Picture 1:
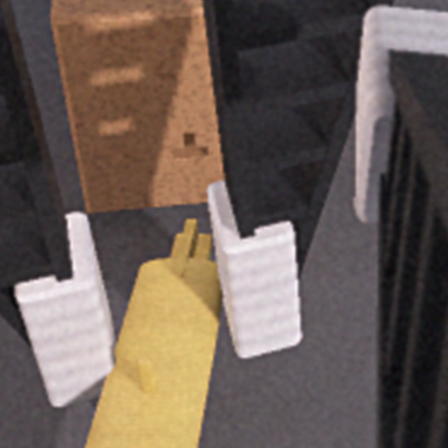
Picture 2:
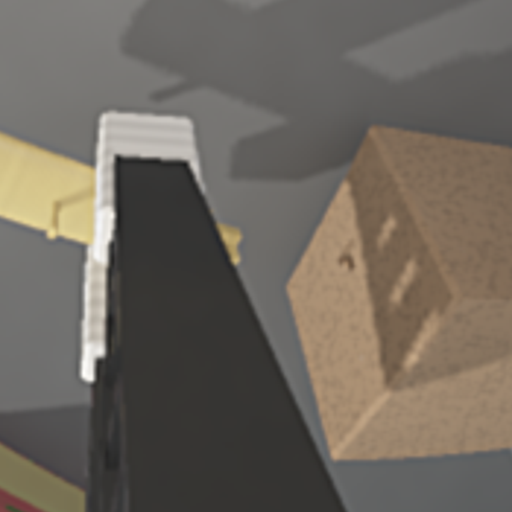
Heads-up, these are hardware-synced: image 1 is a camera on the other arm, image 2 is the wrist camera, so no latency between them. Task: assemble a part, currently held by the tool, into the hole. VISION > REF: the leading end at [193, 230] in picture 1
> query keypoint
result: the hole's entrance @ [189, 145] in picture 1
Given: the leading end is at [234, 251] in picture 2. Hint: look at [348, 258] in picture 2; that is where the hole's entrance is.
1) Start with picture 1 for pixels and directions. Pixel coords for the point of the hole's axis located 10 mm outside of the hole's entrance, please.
[191, 195]
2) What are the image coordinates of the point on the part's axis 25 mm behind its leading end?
[153, 396]
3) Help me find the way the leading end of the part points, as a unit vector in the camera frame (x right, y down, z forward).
[0.01, -0.59, 0.80]
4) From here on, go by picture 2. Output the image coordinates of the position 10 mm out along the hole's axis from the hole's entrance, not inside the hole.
[285, 251]
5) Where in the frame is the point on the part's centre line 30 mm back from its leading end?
[22, 183]
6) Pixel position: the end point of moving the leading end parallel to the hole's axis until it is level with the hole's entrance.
[349, 264]
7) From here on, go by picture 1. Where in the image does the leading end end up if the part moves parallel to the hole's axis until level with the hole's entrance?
[191, 139]
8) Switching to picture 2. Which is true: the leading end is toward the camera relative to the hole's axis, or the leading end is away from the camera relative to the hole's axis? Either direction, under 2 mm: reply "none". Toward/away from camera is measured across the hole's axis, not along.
none
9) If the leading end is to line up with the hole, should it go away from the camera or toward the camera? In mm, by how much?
away, 1 mm
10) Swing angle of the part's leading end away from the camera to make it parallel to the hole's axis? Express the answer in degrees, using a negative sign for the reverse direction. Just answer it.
-8
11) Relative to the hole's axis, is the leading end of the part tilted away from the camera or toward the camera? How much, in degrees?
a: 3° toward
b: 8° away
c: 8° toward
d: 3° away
b
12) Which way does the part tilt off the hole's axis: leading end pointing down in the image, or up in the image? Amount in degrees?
down, 8°
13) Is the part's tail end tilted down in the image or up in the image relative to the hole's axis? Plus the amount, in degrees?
up, 8°
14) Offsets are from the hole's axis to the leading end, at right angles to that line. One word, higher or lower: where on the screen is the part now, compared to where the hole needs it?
lower
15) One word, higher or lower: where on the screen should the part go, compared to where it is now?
higher
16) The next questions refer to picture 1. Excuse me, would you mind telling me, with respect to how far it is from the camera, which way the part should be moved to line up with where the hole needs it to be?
Farther from the camera
